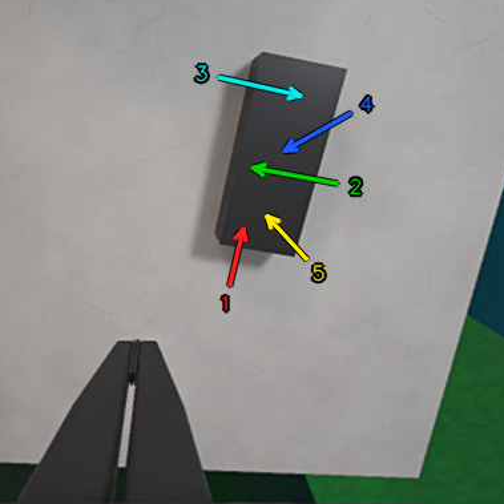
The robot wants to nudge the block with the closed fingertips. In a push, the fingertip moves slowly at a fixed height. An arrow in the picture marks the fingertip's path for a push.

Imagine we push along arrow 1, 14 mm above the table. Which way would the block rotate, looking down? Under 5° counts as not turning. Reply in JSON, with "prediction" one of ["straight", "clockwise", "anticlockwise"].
{"prediction": "straight"}
